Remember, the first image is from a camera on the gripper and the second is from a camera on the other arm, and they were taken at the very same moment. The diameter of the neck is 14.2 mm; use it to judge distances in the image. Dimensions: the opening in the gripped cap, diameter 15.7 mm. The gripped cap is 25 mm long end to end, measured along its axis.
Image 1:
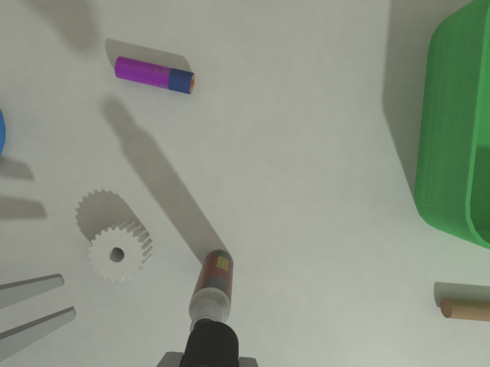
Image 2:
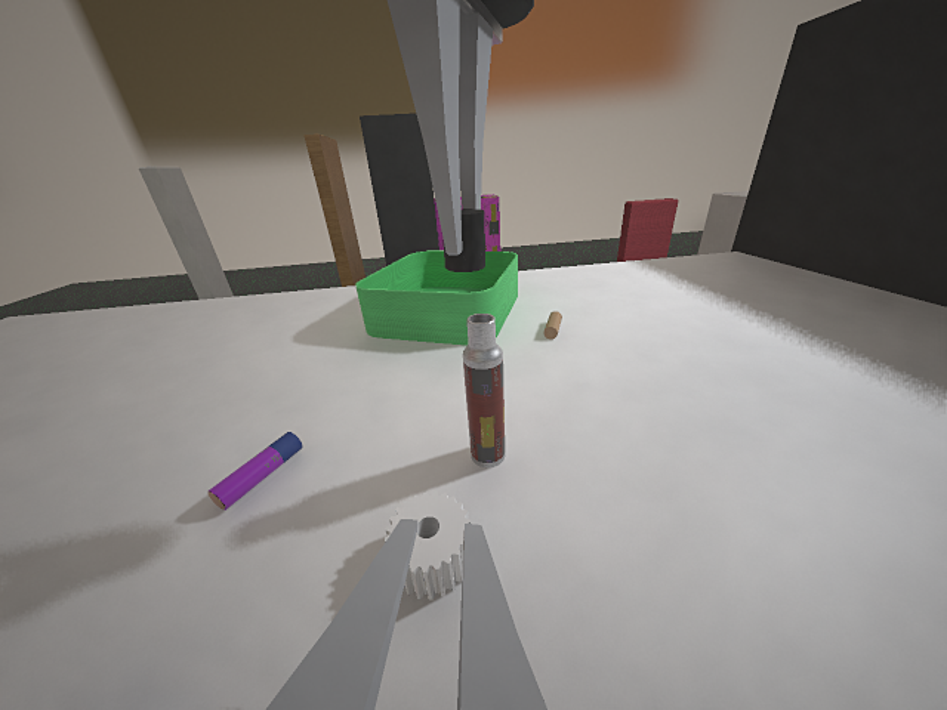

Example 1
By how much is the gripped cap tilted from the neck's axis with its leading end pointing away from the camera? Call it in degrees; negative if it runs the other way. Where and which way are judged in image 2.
0.7
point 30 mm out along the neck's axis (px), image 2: [477, 257]
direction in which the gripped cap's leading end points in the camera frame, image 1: [-0.01, -0.12, 0.99]
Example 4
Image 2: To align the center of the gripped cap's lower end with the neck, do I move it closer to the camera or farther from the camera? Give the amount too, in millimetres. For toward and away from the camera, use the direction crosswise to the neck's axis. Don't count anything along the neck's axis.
7 mm closer
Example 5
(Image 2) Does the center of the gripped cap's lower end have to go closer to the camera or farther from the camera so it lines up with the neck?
closer
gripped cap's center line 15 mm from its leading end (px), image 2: [463, 234]
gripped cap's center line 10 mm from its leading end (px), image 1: [210, 361]
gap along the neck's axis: 24 mm
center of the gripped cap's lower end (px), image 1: [213, 344]
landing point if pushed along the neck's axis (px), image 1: [217, 313]
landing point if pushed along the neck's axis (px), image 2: [468, 313]
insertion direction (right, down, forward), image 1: [-0.02, -0.09, 1.00]
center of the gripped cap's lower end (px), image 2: [465, 266]
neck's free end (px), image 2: [480, 318]
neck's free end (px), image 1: [205, 330]
